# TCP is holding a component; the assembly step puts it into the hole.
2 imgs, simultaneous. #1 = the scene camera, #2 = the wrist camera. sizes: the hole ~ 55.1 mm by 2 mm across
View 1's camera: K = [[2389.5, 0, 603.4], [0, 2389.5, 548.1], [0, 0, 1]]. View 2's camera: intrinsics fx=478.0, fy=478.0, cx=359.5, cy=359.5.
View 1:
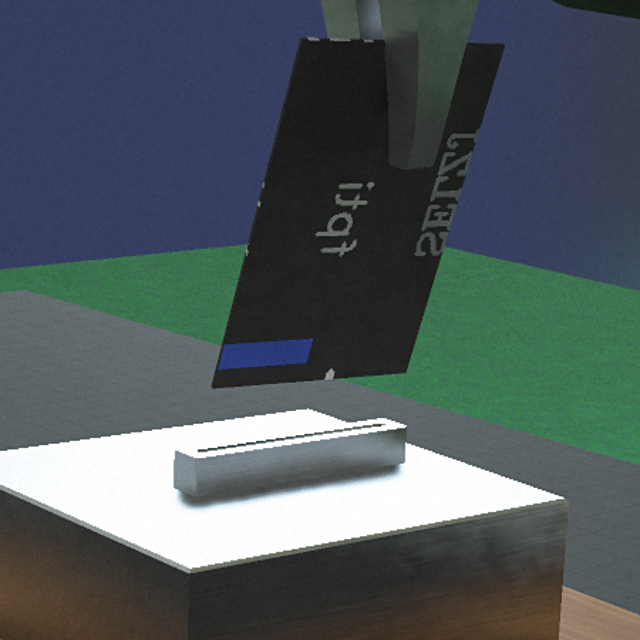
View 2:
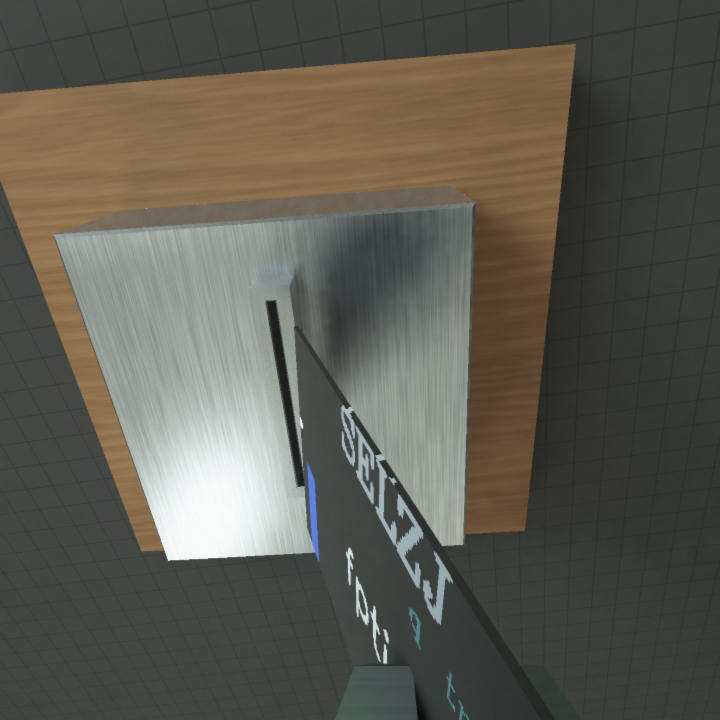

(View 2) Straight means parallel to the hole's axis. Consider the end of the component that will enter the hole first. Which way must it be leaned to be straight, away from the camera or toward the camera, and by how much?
Toward the camera, 6°

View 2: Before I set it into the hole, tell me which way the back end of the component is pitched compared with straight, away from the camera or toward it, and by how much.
Toward the camera by 6°

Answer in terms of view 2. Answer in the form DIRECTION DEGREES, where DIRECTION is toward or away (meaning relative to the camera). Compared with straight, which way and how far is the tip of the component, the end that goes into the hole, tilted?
away 6

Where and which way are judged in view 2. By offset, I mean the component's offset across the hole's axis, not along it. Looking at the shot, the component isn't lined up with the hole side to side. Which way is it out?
Right

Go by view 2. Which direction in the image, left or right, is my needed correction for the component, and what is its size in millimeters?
Left, 5 mm

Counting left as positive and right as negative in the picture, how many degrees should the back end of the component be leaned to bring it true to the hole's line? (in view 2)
18°

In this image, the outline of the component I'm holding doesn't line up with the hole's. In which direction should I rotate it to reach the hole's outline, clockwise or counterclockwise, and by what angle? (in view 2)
Counterclockwise, 4°.

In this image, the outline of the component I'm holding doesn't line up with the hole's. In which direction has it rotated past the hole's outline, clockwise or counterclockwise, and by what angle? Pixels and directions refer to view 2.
Clockwise, 4°.

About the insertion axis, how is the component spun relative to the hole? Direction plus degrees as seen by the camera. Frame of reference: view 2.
CW 4°

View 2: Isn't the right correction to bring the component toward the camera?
No

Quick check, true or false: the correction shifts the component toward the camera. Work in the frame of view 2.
False
